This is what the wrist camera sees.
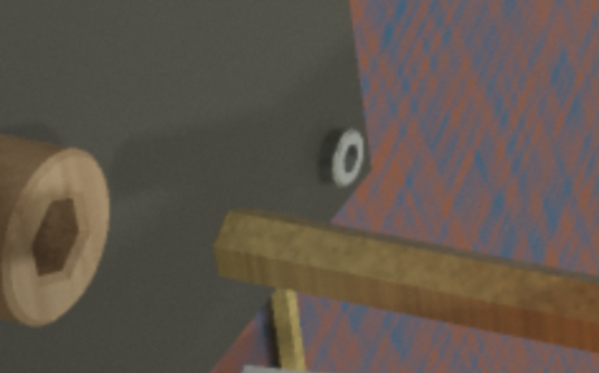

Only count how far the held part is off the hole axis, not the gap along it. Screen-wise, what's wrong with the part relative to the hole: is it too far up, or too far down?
It's too far up on the screen.
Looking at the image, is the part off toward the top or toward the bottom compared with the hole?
It's off toward the top of the image.
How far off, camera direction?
4 mm too far from the camera.
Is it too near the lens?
No
